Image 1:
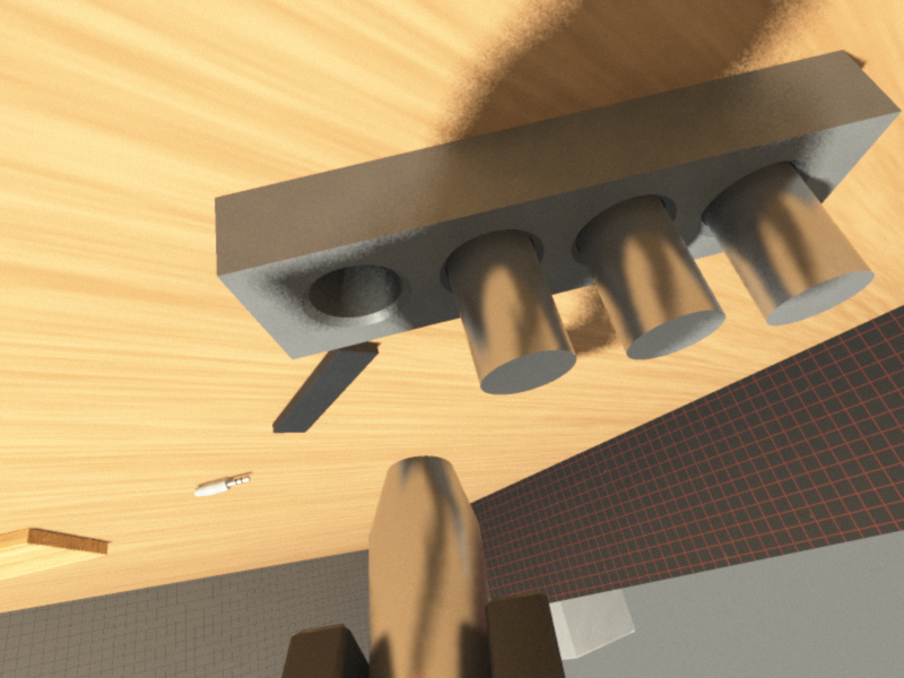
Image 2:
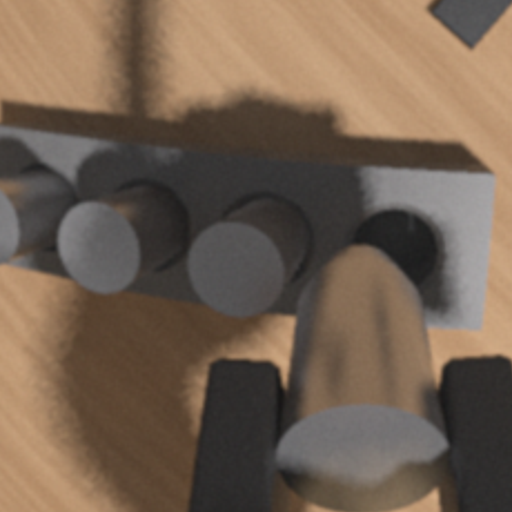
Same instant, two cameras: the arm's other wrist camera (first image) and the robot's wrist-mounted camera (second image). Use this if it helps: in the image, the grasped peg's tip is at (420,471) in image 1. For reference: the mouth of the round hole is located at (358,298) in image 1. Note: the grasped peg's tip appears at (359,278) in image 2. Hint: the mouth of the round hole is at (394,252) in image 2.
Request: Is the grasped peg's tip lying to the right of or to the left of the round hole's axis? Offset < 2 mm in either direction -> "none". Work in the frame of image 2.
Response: left
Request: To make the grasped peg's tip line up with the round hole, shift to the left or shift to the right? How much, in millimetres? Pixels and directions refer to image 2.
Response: right, 6 mm
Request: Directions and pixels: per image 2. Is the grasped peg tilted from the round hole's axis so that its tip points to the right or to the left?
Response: left
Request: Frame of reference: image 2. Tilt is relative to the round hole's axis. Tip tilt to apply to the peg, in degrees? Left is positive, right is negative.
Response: -5°
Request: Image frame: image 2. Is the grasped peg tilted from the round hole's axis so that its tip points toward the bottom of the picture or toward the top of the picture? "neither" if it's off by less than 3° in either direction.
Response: up
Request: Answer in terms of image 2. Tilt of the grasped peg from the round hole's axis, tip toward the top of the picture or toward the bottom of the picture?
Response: up
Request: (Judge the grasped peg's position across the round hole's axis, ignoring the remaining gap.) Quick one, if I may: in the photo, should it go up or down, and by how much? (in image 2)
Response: Down, 6 mm
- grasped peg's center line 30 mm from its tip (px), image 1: (430,616)
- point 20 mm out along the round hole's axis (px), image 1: (370,366)
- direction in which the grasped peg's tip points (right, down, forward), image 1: [-0.11, -0.75, 0.65]
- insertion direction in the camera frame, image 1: [-0.23, -0.86, 0.45]
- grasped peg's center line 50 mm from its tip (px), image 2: (363,453)
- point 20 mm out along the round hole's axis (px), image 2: (391,272)
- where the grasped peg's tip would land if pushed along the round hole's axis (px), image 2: (373,231)
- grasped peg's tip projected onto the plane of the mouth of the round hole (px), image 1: (385,304)
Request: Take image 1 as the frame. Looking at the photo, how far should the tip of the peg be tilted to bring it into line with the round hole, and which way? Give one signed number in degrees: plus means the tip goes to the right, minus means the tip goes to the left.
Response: -7°
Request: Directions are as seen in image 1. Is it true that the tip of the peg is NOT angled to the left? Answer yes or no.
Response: yes
